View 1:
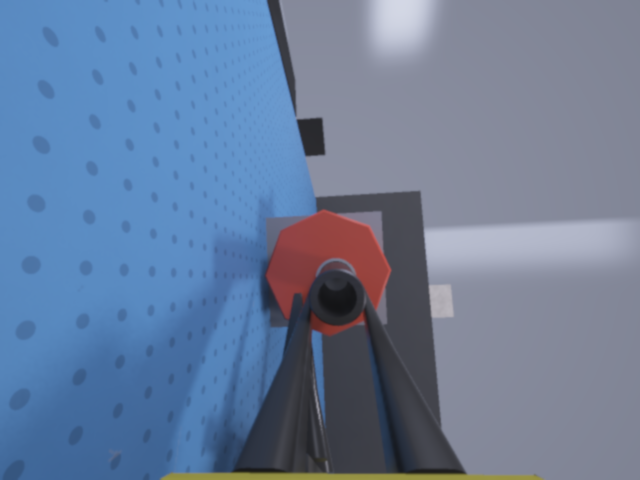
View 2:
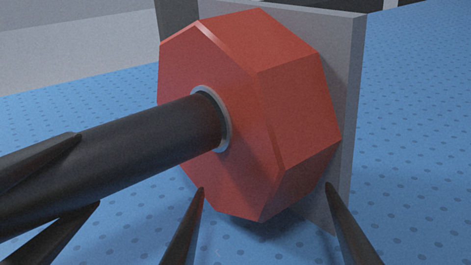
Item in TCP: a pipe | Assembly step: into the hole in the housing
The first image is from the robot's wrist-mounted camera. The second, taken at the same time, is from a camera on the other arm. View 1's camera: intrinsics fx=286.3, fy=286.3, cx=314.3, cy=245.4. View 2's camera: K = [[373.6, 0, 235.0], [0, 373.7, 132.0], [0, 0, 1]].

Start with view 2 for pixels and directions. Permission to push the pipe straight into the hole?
Yes. It's lined up and straight, so slide it straight in.
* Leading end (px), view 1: x=336, y=278
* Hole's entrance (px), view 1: x=336, y=278
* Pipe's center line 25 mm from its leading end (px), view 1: x=336, y=282
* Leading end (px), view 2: x=204, y=121
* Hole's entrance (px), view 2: x=207, y=119
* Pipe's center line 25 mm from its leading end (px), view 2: x=149, y=142
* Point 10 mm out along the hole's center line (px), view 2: x=187, y=127
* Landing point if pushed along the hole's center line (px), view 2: x=207, y=119
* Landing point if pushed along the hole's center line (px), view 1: x=336, y=278
